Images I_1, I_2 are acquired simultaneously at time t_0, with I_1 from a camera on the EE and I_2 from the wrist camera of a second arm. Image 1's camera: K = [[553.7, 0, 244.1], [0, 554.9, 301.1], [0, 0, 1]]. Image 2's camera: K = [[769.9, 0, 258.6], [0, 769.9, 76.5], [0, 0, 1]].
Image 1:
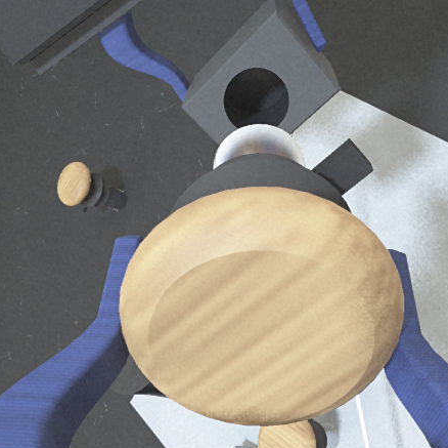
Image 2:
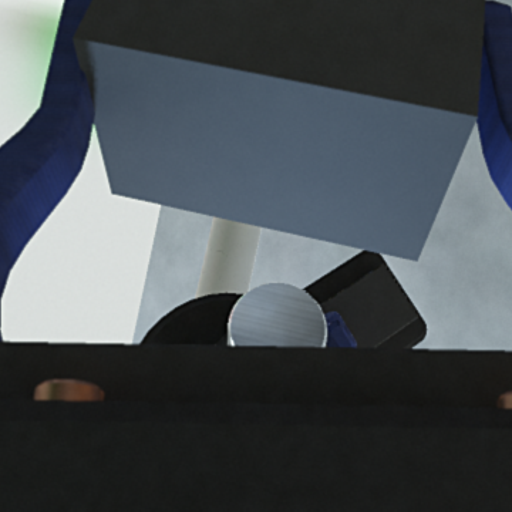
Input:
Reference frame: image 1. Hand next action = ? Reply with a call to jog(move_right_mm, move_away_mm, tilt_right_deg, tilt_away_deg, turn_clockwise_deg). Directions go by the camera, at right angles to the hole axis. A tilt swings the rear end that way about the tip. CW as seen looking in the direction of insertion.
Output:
jog(-0.8, 5.2, 0, 0, 0)
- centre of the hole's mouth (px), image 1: [256, 102]
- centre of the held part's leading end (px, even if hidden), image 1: [259, 168]
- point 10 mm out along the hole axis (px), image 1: [256, 112]
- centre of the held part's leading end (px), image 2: [277, 327]
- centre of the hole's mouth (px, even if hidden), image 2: [274, 135]
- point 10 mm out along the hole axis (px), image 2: [271, 171]
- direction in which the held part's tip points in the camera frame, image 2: [0.02, -0.63, -0.77]
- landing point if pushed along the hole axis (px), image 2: [296, 159]
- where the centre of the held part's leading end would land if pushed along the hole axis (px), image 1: [258, 85]
